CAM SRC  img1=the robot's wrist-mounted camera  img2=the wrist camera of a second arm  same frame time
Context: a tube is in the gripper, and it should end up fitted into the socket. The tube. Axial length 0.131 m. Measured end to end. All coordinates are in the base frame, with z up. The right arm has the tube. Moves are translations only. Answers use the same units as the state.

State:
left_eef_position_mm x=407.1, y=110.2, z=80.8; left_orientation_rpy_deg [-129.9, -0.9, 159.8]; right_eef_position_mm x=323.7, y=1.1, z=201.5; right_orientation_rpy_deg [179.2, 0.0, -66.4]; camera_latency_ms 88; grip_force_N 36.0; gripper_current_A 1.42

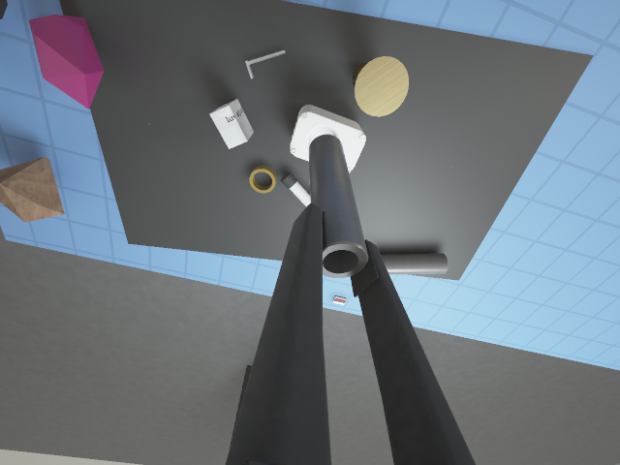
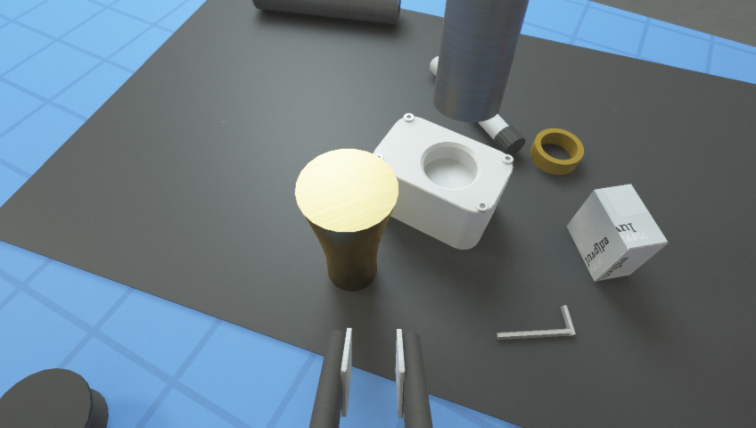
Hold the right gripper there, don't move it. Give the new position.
x=323.7, y=1.1, z=201.5
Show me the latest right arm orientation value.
[179.2, 0.0, -66.4]
